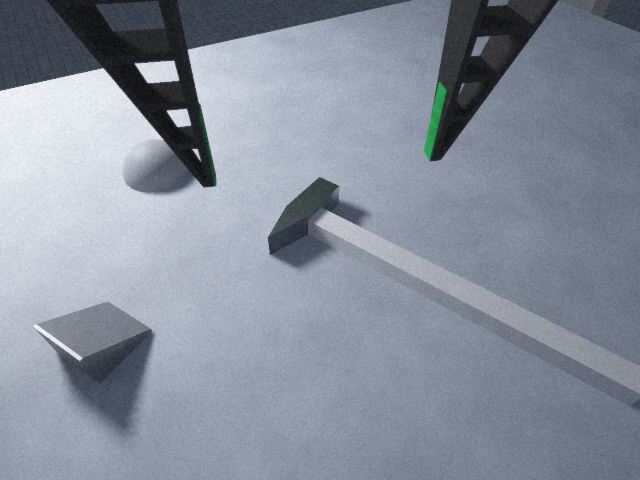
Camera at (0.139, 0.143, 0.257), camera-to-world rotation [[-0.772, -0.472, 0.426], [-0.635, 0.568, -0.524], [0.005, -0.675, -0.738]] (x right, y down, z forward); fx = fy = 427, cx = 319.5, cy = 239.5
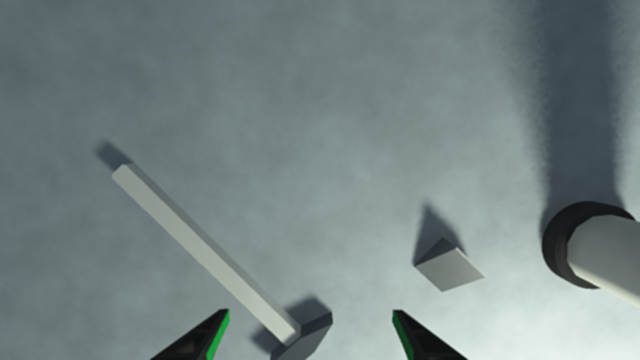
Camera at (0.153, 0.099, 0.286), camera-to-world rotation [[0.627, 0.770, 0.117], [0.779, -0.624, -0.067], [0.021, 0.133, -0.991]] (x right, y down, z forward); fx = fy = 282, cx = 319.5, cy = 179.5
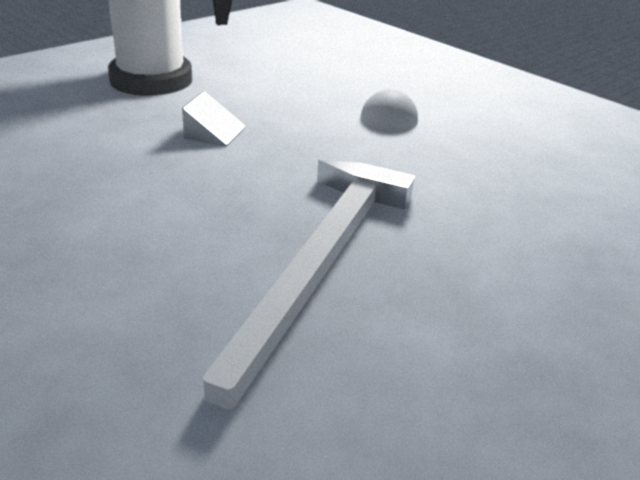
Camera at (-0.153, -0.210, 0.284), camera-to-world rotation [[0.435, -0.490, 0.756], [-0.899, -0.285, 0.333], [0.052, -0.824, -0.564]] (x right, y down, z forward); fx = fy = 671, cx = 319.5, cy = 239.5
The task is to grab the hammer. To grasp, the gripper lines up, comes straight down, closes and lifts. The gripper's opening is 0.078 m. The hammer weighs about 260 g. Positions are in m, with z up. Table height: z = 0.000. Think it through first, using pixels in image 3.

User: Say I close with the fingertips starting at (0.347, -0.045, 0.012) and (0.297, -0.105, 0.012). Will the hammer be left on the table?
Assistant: Open fingertips: (382, 163) and (430, 207)
Their height above the table: 0.012 m
Way in: clear.
The fingers overlap it by 0.009 m from their tips.
They only catch its edge, so the first finger pushes it aside.
Answer: Yes
